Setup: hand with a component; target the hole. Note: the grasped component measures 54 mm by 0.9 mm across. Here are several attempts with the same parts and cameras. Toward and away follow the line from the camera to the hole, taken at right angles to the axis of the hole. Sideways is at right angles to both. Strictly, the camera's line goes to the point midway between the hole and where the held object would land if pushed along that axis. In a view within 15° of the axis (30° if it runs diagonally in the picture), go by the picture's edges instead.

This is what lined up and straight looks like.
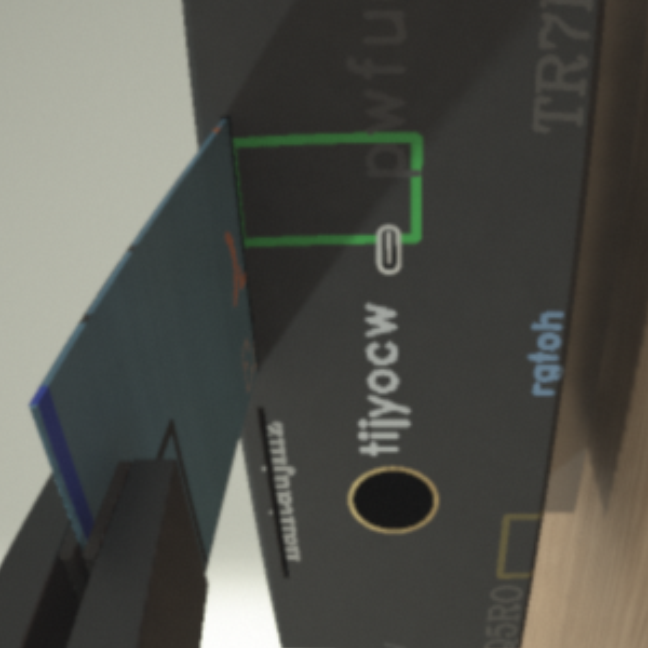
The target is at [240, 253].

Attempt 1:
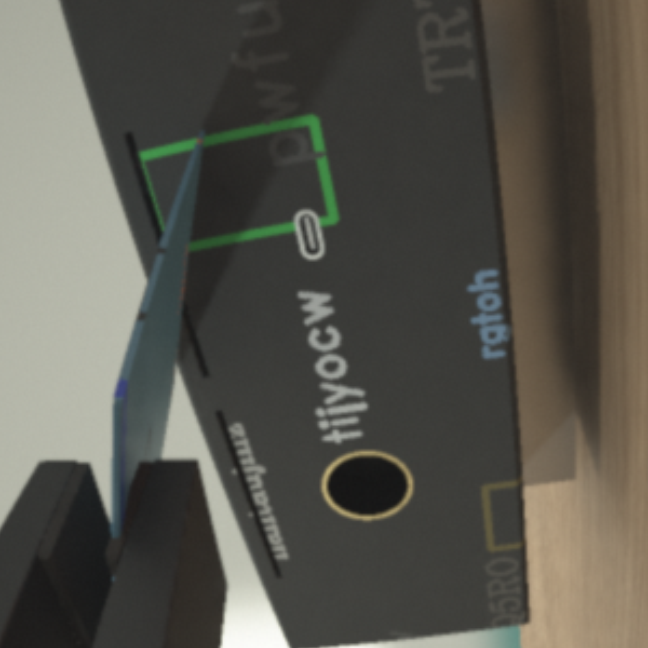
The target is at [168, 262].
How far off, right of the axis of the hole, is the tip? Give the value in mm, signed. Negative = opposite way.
3.1

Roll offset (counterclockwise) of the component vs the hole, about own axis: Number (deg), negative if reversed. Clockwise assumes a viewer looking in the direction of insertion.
-22

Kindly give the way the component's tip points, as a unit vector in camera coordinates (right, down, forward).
[-0.14, -0.66, 0.74]

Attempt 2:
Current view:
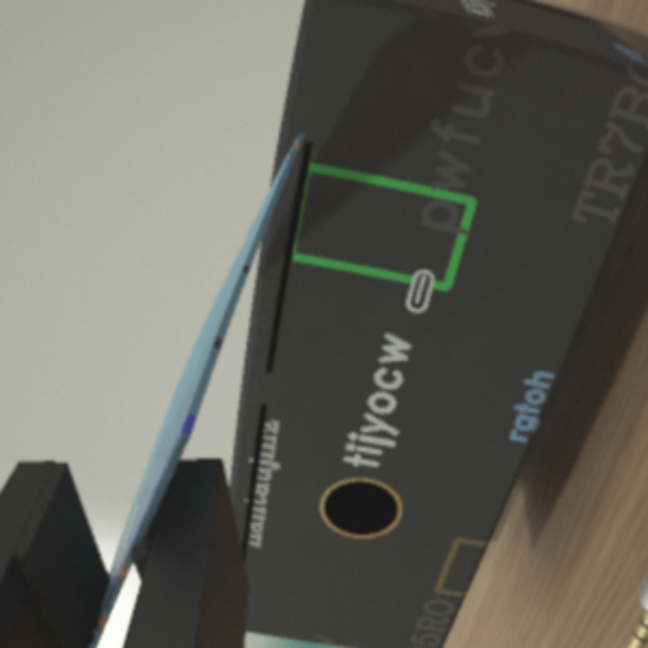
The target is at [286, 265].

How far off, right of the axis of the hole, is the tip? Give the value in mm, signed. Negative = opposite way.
-9.6

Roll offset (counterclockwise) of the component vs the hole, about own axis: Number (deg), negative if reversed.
-17

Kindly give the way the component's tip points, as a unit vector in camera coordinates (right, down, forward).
[0.00, -0.68, 0.73]

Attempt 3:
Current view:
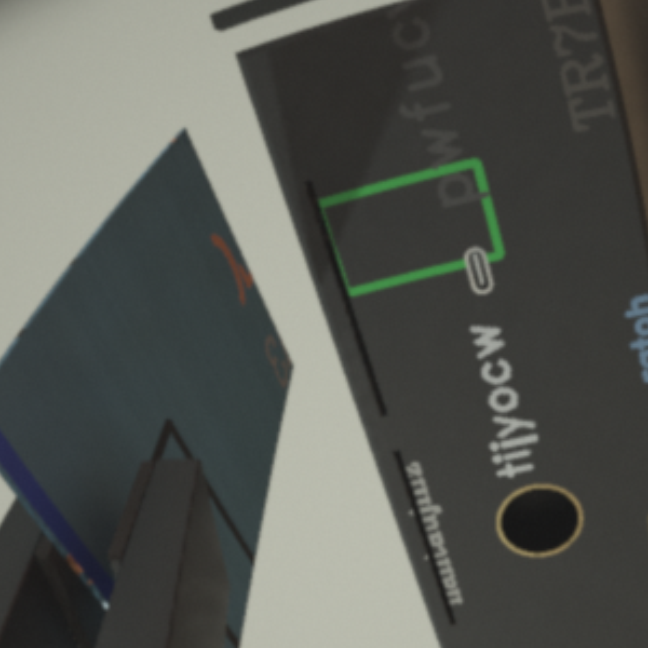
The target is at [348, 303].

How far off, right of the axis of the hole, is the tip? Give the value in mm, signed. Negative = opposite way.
-23.7

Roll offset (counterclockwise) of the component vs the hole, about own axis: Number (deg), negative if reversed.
1

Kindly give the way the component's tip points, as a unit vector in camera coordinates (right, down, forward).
[0.00, -0.68, 0.73]

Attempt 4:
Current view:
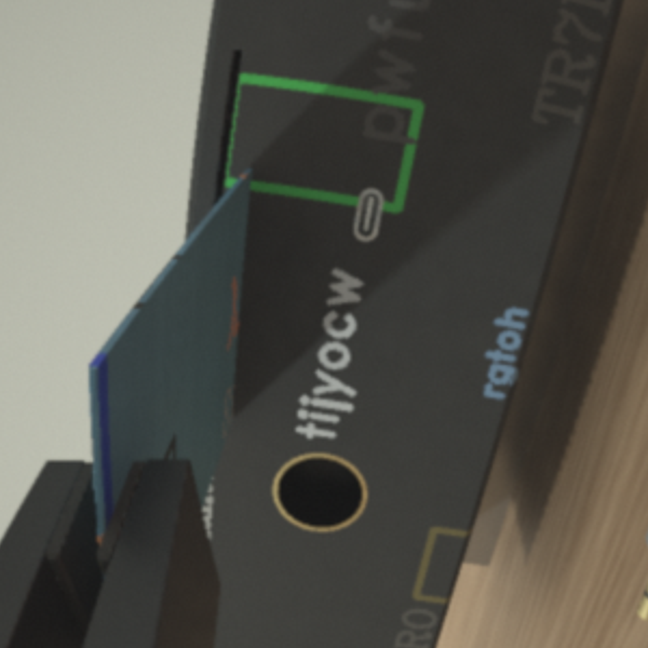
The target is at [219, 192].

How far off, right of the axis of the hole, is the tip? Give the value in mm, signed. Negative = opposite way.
14.4

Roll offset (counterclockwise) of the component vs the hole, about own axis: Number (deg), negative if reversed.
2

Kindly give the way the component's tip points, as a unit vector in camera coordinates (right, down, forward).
[-0.02, -0.57, 0.82]

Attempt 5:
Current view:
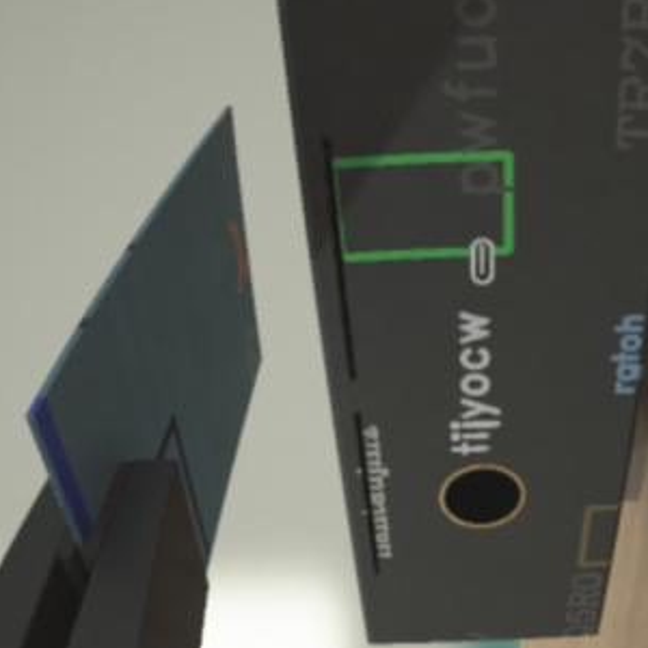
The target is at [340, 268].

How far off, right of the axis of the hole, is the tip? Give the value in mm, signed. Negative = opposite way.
-19.2

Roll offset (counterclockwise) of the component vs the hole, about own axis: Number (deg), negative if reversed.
-3

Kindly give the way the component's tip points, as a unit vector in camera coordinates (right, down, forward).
[0.01, -0.71, 0.71]

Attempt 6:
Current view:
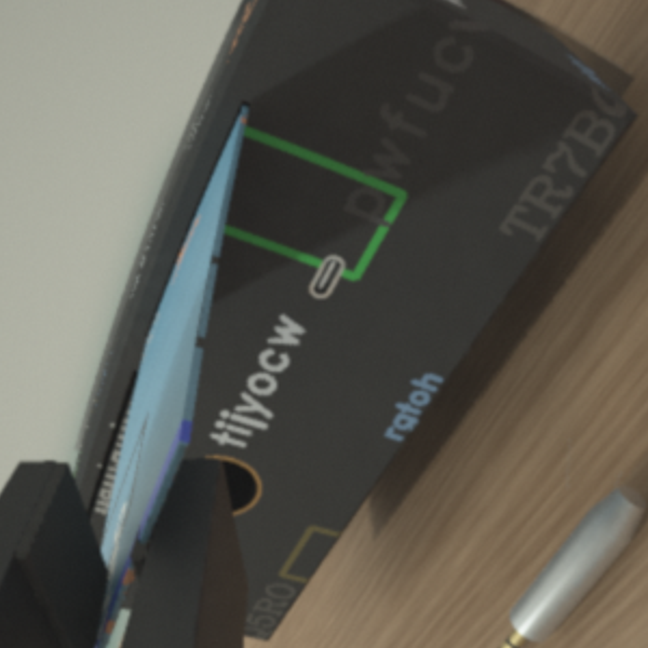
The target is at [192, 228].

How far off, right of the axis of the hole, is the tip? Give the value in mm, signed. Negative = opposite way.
0.1

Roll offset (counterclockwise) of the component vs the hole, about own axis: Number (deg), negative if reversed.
0

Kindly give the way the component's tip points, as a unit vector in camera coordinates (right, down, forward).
[-0.10, -0.73, 0.68]

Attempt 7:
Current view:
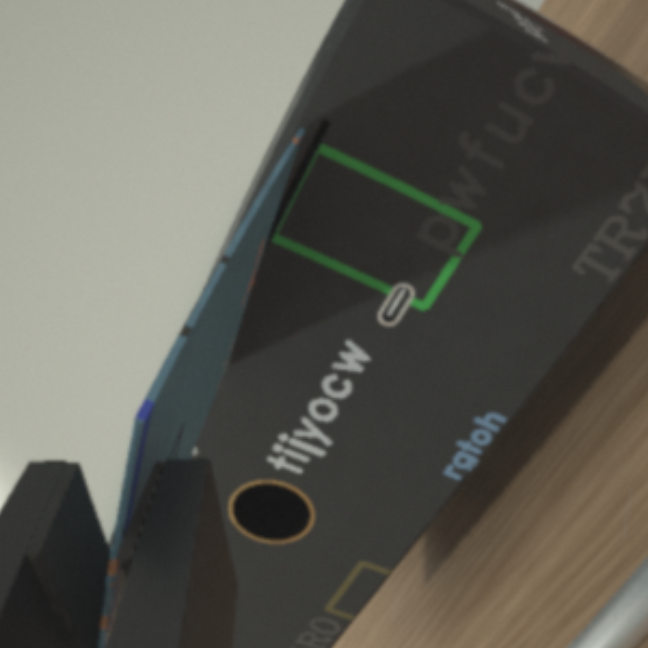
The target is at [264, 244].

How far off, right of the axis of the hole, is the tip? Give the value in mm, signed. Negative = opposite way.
-0.1

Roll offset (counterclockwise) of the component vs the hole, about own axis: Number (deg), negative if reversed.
7

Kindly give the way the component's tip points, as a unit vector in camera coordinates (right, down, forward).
[0.05, -0.67, 0.74]
